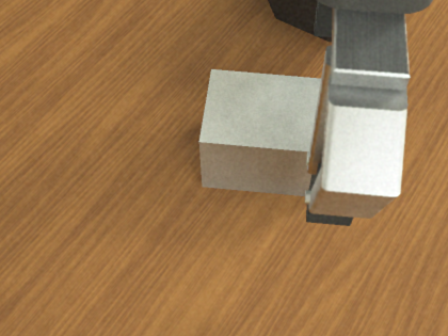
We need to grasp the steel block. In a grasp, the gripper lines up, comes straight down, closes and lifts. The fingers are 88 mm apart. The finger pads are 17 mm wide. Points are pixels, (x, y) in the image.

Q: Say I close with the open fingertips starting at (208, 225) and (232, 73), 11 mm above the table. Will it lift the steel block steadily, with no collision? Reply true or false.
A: true
